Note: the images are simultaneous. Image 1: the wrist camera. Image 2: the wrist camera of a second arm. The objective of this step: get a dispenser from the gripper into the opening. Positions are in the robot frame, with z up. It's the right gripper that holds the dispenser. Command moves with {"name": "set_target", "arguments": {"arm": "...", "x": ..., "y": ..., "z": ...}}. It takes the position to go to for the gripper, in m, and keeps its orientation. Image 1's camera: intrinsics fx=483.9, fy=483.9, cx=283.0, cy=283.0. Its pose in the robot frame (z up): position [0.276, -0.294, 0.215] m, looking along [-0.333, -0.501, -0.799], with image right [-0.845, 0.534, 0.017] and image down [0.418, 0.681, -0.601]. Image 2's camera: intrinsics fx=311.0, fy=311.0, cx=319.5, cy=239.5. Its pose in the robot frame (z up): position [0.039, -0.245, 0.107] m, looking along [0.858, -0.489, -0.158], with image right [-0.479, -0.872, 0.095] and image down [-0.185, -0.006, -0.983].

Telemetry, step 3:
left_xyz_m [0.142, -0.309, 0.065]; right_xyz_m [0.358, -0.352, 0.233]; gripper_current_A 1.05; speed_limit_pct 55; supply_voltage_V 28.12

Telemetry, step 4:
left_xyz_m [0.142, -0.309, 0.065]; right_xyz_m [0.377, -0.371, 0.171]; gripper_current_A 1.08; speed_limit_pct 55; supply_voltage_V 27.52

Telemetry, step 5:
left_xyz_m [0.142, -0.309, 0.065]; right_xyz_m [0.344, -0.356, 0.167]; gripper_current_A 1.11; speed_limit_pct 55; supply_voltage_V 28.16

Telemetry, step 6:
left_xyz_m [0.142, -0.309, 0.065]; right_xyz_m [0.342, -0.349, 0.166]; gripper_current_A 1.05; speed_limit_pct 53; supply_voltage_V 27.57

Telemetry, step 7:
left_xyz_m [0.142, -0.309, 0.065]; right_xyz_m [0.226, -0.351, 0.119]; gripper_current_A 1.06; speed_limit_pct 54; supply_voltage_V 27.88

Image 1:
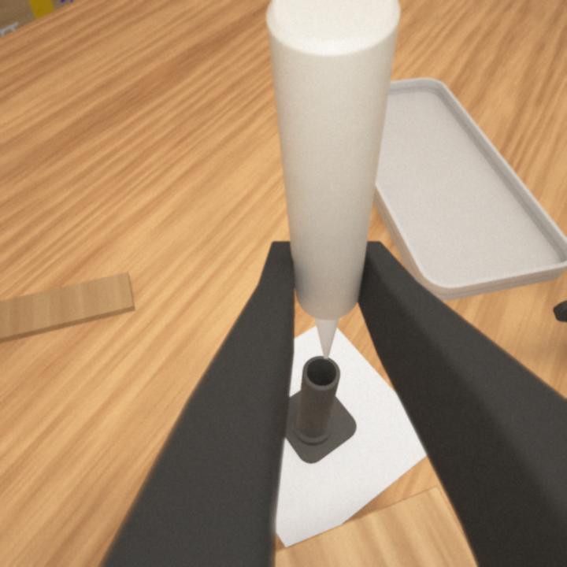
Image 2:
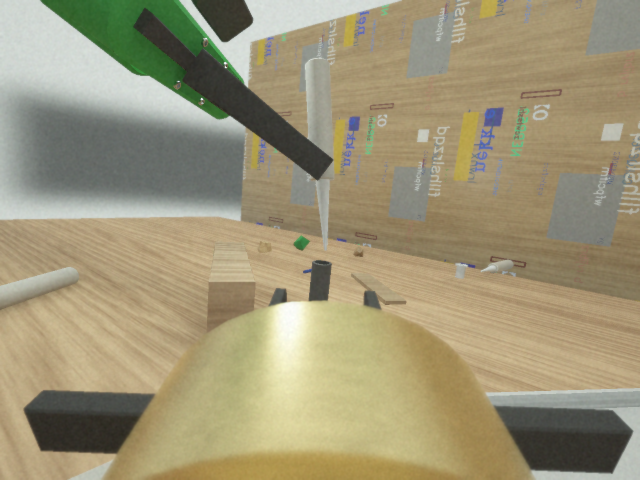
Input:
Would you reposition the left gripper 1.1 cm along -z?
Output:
{"name": "set_target", "arguments": {"arm": "left", "x": 0.142, "y": -0.309, "z": 0.054}}
